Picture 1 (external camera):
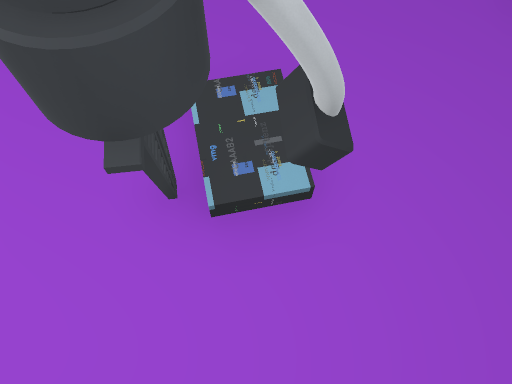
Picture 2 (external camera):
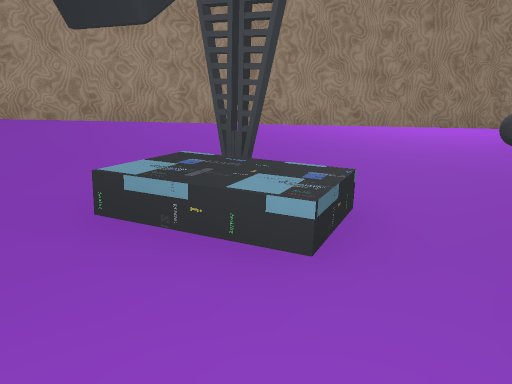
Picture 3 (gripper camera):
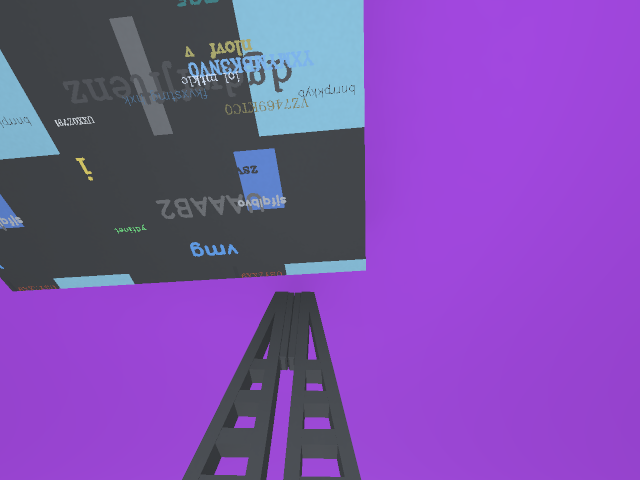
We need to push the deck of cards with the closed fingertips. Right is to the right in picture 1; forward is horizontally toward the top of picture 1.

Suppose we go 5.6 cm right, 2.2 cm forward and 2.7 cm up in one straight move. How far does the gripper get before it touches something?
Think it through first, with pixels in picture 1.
Path of the gripper's tip: (172, 190) to (255, 141)
Height above the table: 0.5 cm to 3.3 cm
After 2.1 cm, a finger hits the deck of cards at (200, 160).
Answer: About 2.1 cm
